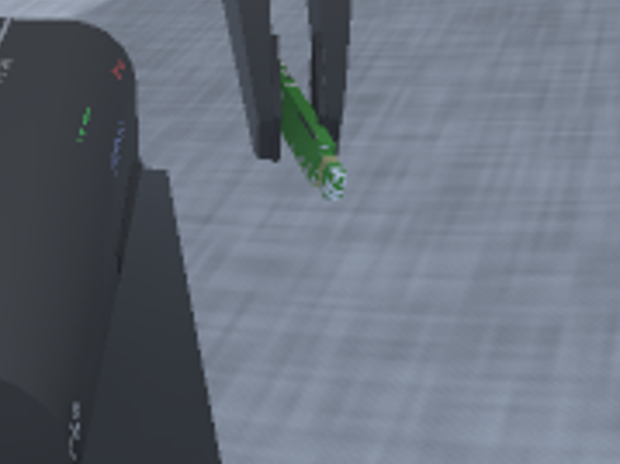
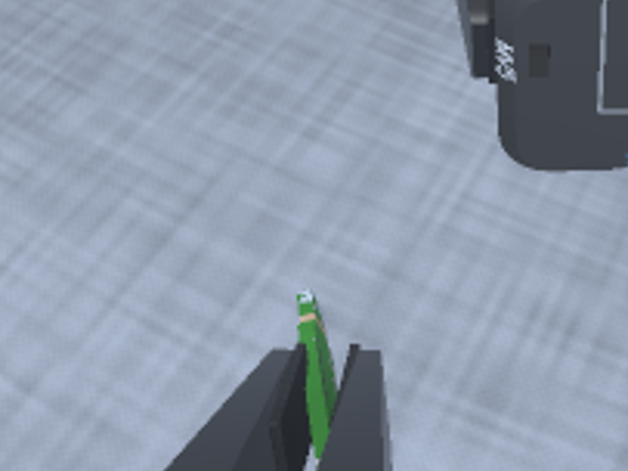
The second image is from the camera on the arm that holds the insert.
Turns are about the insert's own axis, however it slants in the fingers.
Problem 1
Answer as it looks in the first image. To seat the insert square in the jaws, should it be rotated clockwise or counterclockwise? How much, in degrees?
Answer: 10 deg counterclockwise
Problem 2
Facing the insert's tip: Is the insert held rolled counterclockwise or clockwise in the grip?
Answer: clockwise
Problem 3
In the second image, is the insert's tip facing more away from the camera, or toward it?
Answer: away
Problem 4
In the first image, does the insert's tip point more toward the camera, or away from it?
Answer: toward
